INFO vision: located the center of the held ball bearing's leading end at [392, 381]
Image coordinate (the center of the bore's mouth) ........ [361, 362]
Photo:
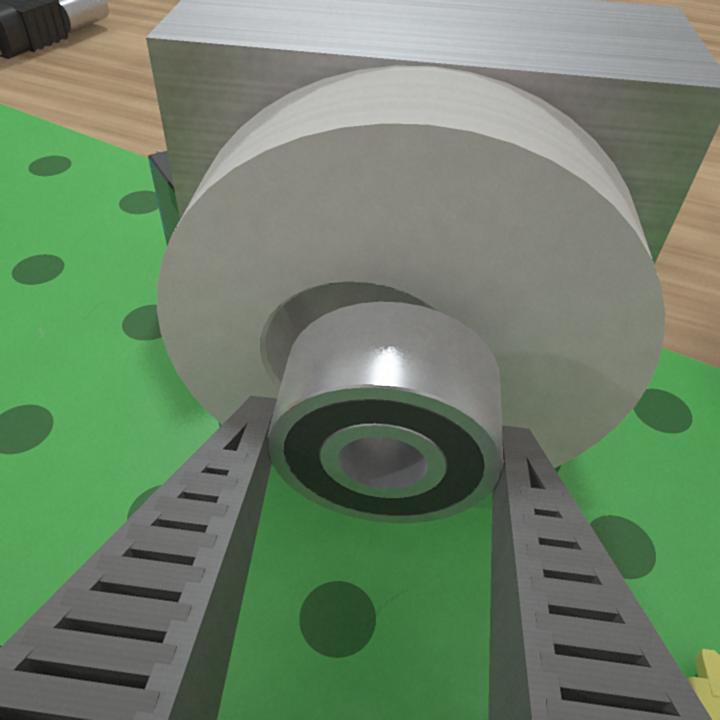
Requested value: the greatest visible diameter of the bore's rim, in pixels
197
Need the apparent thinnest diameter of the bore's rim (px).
136
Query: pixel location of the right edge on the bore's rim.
[458, 375]
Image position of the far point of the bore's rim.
[354, 422]
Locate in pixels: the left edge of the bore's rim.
[264, 349]
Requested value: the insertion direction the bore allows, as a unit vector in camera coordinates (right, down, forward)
[0.11, -0.71, 0.69]
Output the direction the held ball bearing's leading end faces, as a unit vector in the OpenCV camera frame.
[0.12, -0.72, 0.68]
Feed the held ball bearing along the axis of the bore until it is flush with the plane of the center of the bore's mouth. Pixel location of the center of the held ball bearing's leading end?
[396, 342]
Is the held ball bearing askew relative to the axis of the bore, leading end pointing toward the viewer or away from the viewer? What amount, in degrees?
1° toward
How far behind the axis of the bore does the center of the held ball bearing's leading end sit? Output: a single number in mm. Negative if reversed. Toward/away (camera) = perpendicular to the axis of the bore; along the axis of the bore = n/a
-5.9
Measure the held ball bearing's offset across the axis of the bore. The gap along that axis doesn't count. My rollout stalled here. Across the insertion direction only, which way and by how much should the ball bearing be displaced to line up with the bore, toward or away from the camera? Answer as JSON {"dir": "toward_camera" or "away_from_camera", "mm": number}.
{"dir": "away_from_camera", "mm": 5.9}
